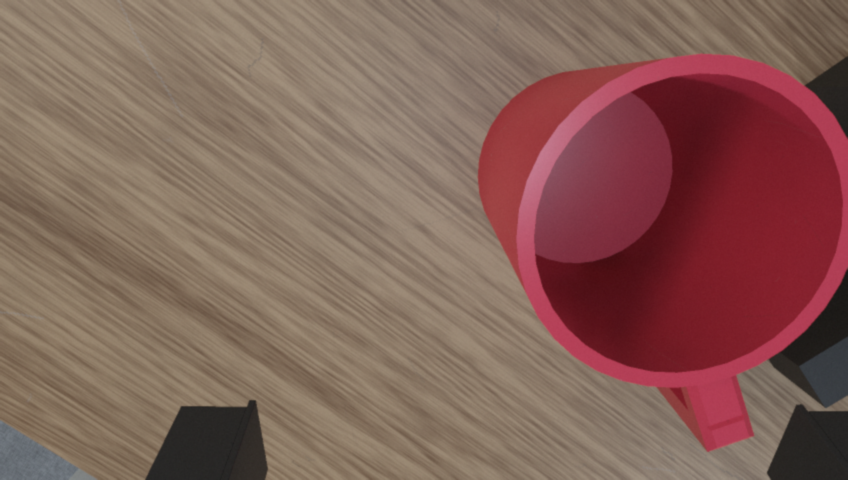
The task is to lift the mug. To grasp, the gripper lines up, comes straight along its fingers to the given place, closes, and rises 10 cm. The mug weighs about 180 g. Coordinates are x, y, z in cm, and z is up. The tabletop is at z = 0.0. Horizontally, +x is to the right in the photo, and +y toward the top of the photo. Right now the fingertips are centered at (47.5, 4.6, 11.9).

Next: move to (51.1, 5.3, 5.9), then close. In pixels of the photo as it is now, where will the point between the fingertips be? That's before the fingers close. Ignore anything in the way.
(628, 277)

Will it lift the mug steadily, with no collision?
Yes
